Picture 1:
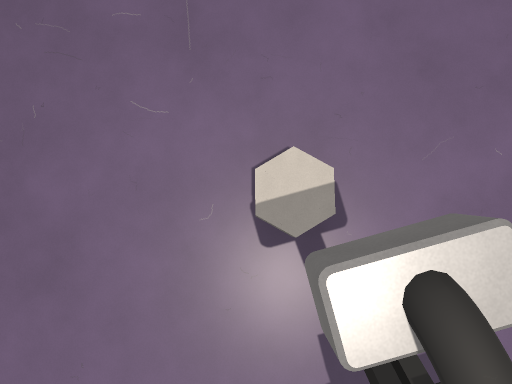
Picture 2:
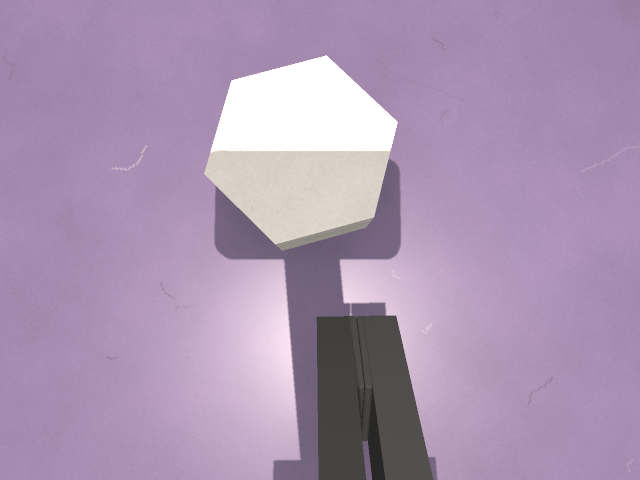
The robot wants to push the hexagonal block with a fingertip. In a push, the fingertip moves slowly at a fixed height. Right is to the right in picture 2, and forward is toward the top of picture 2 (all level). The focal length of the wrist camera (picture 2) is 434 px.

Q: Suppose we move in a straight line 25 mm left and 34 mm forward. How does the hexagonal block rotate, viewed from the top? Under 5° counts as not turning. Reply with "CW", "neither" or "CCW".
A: CW

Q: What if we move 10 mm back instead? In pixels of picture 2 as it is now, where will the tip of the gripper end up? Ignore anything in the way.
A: (355, 378)

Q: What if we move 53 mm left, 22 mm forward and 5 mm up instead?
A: (163, 266)

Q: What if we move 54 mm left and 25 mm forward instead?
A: (166, 255)

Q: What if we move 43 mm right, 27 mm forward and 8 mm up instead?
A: (514, 246)

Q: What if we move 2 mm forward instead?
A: (354, 335)
